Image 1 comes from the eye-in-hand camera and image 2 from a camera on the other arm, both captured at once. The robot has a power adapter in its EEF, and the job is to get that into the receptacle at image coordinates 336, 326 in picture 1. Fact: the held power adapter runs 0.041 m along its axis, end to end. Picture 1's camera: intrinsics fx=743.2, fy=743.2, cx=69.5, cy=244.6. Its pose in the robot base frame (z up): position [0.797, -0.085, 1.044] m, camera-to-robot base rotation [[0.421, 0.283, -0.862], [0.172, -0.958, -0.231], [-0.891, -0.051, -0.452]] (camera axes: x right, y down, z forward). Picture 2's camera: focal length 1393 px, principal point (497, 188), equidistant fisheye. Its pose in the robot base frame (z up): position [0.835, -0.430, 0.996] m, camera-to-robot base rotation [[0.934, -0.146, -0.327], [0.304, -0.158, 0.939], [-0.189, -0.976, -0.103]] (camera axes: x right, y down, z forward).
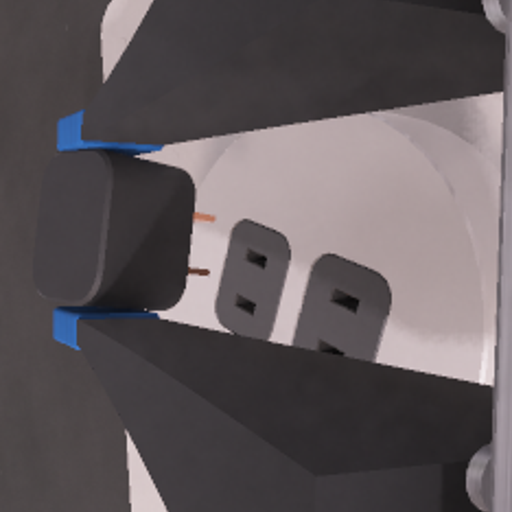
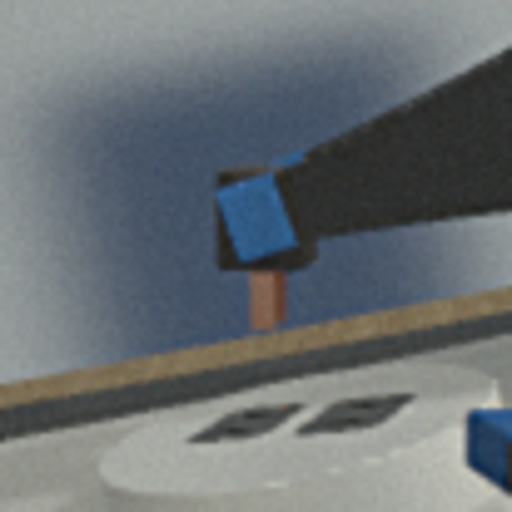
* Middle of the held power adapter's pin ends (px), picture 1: (203, 245)
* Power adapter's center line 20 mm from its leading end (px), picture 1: (142, 236)
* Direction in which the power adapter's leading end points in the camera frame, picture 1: [0.78, 0.10, 0.62]
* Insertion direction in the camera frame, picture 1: [0.89, 0.05, 0.45]
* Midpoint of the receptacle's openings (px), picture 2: (355, 413)
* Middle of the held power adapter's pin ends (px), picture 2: (268, 326)
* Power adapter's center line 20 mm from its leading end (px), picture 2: (268, 249)
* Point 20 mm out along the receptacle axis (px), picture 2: (338, 336)
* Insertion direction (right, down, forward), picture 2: [0.19, 0.98, 0.10]
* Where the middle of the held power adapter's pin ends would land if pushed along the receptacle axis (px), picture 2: (287, 408)
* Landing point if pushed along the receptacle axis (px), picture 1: (276, 250)
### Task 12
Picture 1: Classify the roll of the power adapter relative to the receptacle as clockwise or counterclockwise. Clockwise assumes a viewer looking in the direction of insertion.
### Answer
Counterclockwise
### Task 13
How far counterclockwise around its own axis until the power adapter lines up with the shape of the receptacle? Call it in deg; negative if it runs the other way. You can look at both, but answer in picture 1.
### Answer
-15
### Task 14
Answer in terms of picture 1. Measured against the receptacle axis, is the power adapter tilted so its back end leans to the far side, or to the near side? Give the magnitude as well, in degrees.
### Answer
12 degrees to the near side
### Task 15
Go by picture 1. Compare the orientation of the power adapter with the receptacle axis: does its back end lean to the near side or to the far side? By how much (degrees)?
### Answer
12 degrees to the near side
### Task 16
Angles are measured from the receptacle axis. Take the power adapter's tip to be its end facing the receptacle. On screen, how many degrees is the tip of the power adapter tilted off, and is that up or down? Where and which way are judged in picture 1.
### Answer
3°, down
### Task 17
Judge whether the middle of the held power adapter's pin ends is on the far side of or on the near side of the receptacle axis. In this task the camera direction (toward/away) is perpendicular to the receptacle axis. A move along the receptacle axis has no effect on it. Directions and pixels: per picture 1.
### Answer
Far side
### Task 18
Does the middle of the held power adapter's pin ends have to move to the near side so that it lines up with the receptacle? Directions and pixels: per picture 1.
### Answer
Yes
